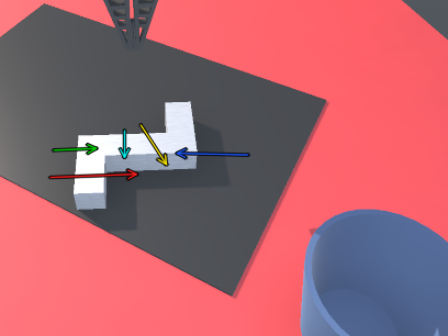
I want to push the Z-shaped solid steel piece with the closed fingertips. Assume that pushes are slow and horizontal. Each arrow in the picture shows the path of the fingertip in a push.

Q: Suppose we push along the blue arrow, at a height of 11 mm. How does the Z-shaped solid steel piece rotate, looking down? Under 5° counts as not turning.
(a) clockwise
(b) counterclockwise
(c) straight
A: c
